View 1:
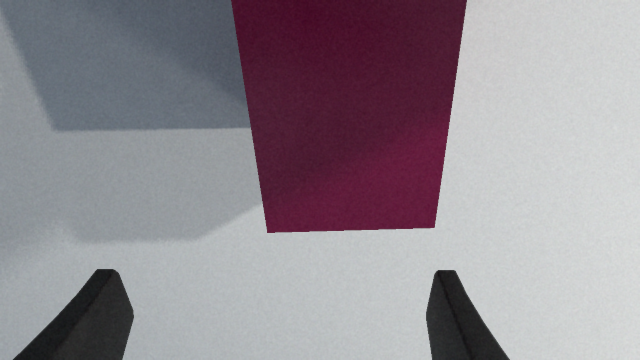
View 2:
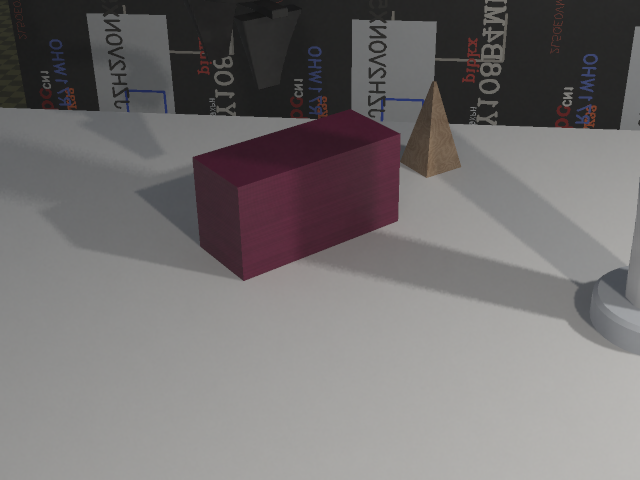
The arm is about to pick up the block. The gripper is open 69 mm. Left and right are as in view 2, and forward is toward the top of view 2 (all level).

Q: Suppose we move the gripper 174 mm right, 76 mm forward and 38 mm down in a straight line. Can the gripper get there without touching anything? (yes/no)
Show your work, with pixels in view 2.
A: Path of the gripper's tip: [241, 72] to [464, 80]
Height above the table: 139 mm to 101 mm
Nothing is in the way.
Answer: yes
